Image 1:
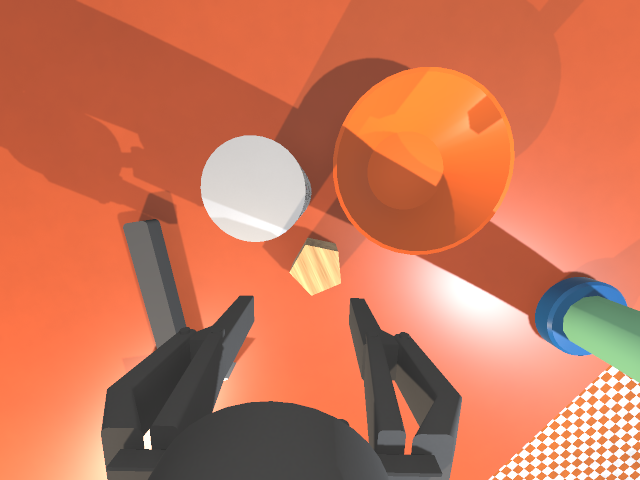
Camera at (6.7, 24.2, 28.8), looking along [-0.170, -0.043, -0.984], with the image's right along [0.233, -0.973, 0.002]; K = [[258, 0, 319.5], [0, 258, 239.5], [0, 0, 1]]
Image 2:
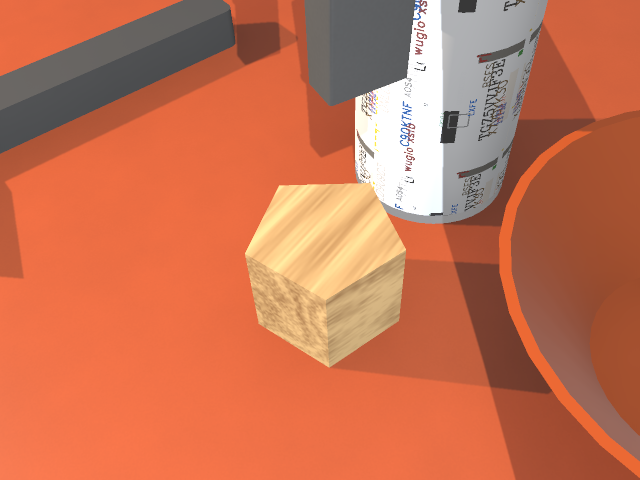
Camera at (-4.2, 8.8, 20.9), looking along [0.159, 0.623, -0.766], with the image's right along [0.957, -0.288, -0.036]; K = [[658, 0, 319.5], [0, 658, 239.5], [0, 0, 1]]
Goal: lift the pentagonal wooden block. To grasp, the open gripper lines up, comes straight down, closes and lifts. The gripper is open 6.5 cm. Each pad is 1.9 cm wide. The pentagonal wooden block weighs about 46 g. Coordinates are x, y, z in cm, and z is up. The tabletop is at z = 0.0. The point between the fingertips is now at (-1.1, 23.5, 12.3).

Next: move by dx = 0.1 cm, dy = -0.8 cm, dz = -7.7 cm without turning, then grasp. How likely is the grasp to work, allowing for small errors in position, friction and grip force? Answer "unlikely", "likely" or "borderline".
unlikely
